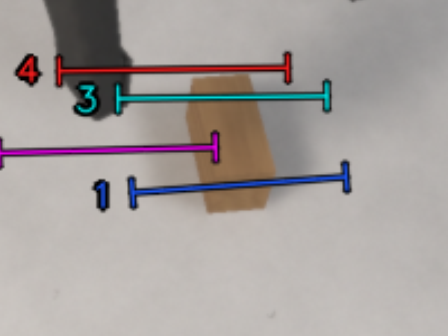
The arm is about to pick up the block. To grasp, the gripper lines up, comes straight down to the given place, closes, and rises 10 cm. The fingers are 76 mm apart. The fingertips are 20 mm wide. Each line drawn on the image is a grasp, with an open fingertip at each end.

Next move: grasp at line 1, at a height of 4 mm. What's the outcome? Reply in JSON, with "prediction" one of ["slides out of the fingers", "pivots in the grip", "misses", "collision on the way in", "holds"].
{"prediction": "holds"}
